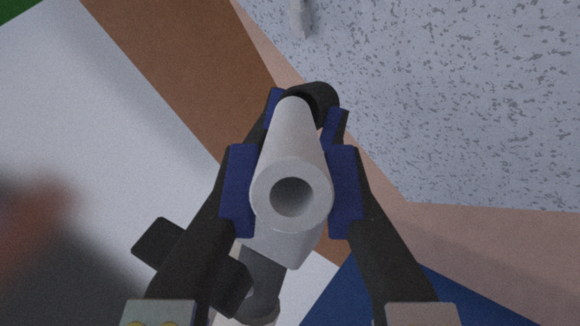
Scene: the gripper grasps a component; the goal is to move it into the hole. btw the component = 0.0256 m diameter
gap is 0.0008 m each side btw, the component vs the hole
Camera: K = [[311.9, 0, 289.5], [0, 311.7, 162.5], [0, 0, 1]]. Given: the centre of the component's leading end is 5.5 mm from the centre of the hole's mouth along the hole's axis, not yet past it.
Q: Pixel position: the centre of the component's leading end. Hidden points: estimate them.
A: (292, 114)

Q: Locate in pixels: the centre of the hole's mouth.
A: (299, 111)

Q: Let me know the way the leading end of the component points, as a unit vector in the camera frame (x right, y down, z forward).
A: [0.01, -0.33, 0.94]

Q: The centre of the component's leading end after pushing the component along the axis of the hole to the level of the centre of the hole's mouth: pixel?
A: (295, 113)

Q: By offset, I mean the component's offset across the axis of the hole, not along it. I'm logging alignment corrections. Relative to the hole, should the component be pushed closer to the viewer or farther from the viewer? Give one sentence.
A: It should be pushed closer to the viewer.

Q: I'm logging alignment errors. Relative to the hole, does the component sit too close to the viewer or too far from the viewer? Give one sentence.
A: It sits too far from the viewer.

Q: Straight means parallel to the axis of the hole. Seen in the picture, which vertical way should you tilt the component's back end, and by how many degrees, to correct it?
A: Up, 10°

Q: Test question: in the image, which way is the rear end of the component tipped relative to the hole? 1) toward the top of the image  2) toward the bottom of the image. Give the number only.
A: 2

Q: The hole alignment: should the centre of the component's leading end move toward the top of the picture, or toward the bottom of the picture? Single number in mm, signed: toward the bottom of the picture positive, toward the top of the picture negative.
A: 0

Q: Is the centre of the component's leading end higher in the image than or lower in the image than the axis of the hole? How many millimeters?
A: 0 mm

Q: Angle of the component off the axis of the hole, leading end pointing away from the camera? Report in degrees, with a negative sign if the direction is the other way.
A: 23

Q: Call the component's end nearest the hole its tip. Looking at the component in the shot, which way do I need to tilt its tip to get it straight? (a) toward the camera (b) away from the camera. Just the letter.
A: a

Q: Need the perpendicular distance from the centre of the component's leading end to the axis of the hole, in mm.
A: 3
